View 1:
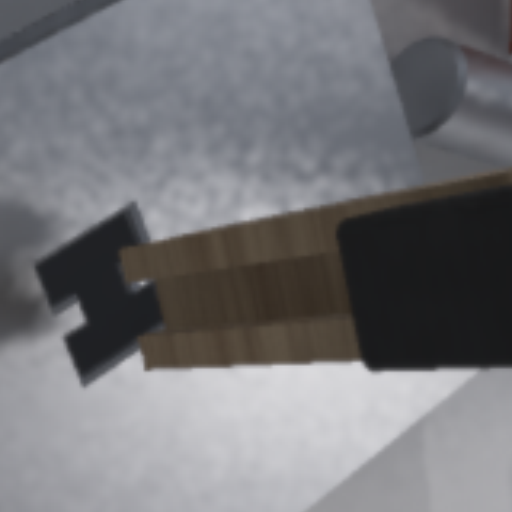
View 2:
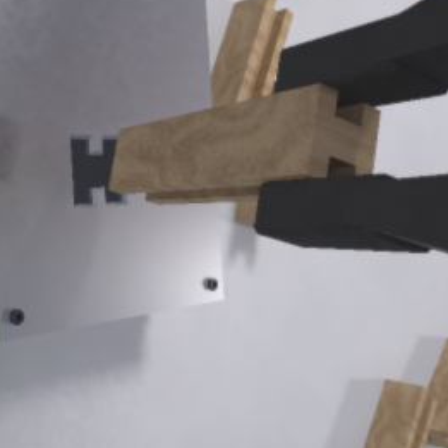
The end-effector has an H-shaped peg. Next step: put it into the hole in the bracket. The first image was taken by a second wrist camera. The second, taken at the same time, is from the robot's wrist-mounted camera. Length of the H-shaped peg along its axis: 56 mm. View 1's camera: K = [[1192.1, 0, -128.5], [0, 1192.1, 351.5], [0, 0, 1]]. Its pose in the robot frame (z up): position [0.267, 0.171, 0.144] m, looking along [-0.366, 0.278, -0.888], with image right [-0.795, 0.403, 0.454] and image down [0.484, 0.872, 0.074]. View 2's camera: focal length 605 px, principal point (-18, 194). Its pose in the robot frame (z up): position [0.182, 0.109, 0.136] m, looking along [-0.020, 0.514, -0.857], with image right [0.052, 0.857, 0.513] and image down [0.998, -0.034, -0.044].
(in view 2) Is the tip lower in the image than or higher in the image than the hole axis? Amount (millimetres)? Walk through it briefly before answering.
Tip at (139, 167), hole at (99, 170)
Gap along the axis ≈ 15.3 mm
Pushed straight in, it lands at (99, 171)
Its miss has a component of 1.1 px toward the bottom of the picture
Scale that way ≈ 3.58 px/mm
Offset = 1.1 / 3.58 = 0.3 mm
Answer: 0.3 mm lower
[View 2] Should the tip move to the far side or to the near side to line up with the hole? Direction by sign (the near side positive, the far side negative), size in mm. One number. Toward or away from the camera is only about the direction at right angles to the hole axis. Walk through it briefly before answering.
View 2: tip at (139, 167), hole at (99, 170)
View 1: tip at (180, 297), hole at (109, 293)
Let g be the gap along the axis, d the offset away from view 2's camera, and s the offset downward in view 2
s ≈ 0.3 mm
In view 2 it looks 10.1 mm out along the axis: 0.67 g + 0.74 d = 10.1
In view 1 it looks 0.0 mm across the axis (down is positive): 0.83 d + 0.56 s = 0.0
Solving: g = 15.3 mm, d = -0.2 mm
Answer: -0.2
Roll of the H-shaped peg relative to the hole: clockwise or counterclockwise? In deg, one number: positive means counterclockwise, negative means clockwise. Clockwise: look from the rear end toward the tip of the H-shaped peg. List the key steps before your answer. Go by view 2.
Across its tip, its midline runs from (133, 197) to (144, 137)
Matched to the hole, that would run from (141, 198) to (137, 136)
So it's rolled about 16° clockwise
Answer: -16
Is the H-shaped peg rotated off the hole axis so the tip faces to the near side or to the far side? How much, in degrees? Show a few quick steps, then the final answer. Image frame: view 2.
If it were straight, the H-shaped peg would be seen about 46° from end-on
It's seen about 38° from end-on
Its rear end leans 46 - 38 = 8° to the near side, so its tip points to the far side
Answer: 8° to the far side
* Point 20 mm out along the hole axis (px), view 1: (208, 298)
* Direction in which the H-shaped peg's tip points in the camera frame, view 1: [-0.40, 0.04, 0.92]
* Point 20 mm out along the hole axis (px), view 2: (153, 164)
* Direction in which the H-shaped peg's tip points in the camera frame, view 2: [-0.40, 0.04, 0.92]
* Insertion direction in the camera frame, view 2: [-0.51, 0.04, 0.86]
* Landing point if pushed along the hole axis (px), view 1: (107, 293)
